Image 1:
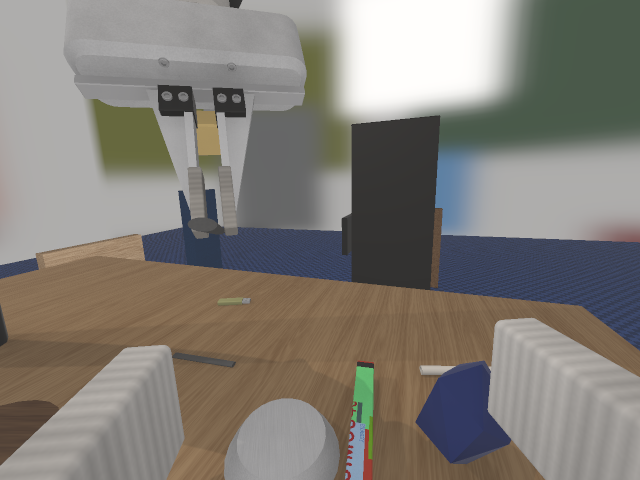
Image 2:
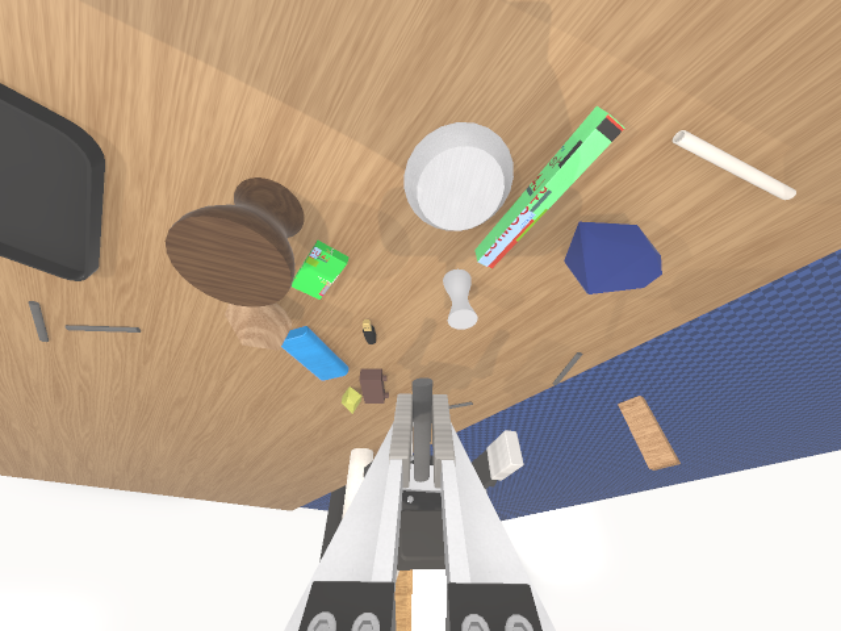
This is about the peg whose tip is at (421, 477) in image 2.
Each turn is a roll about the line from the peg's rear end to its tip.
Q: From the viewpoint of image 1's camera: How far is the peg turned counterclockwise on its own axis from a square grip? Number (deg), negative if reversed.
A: -8
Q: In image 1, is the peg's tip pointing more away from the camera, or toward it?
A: toward
